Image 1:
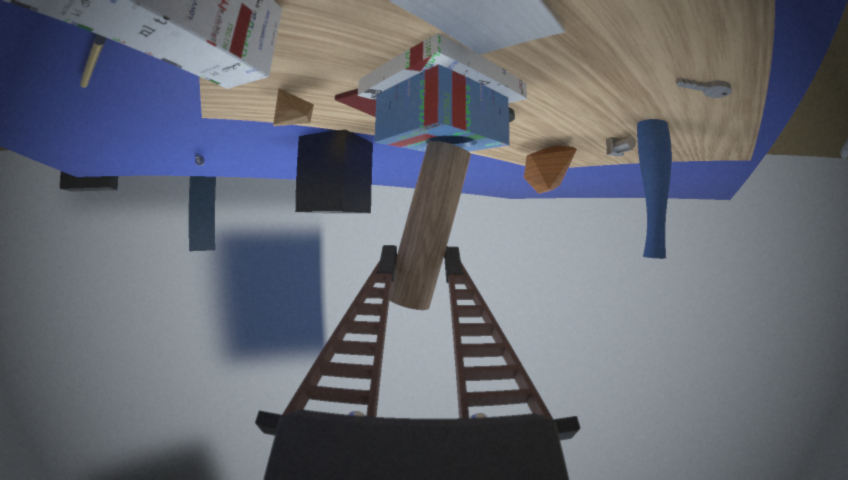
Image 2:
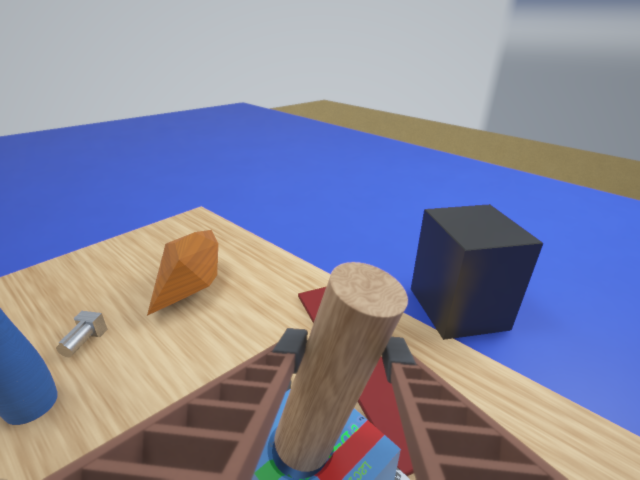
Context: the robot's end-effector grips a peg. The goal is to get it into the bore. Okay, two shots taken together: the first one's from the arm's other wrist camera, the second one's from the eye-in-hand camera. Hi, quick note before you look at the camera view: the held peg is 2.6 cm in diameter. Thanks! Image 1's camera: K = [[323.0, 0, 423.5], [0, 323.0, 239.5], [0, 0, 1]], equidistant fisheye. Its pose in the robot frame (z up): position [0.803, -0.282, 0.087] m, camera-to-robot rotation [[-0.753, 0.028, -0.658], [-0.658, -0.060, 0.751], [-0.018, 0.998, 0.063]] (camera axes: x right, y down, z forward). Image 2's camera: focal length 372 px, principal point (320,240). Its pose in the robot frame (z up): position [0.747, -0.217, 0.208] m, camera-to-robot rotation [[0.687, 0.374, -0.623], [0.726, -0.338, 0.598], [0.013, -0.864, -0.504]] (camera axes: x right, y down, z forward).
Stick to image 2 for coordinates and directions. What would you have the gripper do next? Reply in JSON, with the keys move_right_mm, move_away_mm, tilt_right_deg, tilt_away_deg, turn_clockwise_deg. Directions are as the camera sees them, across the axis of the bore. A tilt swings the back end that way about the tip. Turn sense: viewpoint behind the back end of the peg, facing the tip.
{"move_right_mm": -1.1, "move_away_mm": 0.2, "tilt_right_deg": -14, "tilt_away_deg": 3, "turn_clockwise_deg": 0}
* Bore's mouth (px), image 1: (451,142)
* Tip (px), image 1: (449,149)
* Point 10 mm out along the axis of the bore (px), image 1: (451,158)
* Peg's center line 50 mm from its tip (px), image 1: (426,233)
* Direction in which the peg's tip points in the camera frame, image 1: [0.26, -0.96, -0.05]
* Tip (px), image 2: (303,440)
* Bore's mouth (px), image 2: (300,446)
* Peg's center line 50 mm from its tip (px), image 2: (333,369)
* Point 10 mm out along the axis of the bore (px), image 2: (300,432)
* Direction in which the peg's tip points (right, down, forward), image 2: [-0.25, 0.82, 0.52]
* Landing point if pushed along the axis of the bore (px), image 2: (303,446)
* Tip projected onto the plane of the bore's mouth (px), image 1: (449,141)
